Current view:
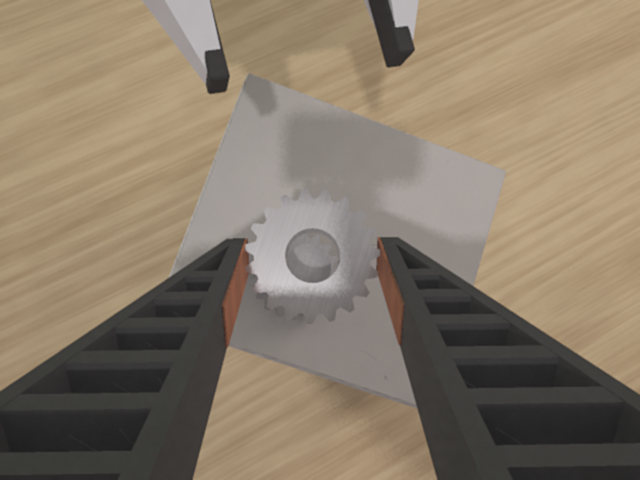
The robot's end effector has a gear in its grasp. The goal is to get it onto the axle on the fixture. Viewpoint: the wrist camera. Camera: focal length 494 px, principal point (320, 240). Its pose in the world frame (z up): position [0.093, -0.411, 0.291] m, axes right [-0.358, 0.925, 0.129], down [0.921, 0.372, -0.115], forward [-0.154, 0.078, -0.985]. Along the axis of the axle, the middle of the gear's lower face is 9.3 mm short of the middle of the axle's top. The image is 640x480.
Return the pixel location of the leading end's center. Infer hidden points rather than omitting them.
(312, 258)
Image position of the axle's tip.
(308, 266)
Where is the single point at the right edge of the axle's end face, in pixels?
(331, 267)
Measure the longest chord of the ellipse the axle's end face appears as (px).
47
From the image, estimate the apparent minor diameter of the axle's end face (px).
46
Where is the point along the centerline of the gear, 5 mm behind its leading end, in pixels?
(312, 256)
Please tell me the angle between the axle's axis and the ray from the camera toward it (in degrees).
7.0
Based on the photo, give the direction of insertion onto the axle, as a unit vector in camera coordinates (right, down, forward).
[-0.13, 0.11, 0.98]
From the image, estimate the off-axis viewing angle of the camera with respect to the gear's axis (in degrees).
3.9
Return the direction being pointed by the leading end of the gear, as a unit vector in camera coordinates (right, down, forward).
[-0.01, 0.10, 0.99]
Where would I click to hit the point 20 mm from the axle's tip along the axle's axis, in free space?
(316, 261)
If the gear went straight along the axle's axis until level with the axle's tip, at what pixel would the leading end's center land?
(309, 260)
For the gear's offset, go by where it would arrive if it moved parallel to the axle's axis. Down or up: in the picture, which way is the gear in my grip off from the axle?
up
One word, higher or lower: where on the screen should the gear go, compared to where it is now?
lower
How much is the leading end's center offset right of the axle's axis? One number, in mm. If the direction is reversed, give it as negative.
0.3
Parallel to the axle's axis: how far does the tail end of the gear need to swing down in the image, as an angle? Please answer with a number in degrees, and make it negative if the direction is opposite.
-0.6
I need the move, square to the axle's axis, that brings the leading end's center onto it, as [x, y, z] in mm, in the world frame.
[1.8, 0.4, 0.0]
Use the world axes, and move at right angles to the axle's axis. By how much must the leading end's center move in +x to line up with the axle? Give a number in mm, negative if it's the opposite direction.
1.8
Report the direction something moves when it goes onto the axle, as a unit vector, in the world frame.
[0.00, 0.00, -1.00]
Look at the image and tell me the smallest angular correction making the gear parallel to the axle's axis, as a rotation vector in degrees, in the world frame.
[-6, -3, 0]
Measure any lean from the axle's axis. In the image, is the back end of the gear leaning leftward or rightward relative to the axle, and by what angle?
Leftward, 6.6°
